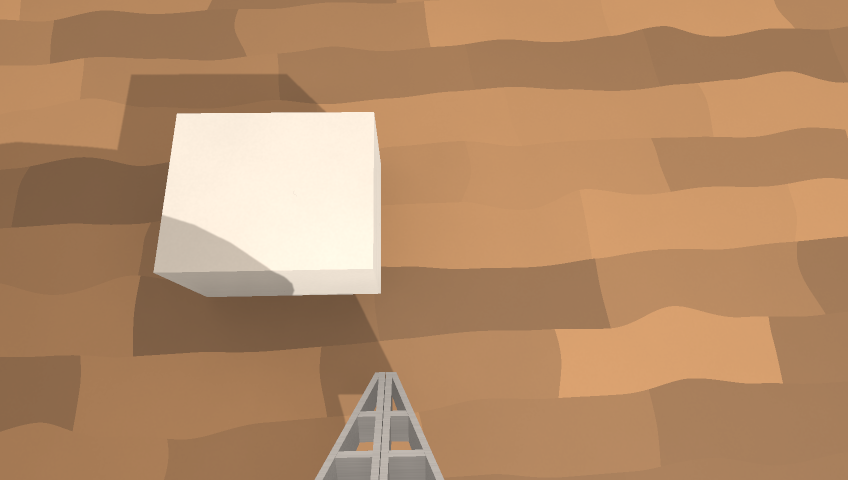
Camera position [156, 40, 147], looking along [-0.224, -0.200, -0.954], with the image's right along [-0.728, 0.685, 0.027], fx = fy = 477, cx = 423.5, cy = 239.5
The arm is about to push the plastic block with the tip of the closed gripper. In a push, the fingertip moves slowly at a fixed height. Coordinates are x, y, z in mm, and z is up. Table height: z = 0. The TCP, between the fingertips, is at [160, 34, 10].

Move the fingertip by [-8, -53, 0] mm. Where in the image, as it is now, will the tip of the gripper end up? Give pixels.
[289, 229]

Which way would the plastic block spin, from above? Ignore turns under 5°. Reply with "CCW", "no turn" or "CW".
no turn

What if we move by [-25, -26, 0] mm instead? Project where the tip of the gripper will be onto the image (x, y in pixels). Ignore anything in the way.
[391, 256]

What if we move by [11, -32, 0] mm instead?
[284, 324]
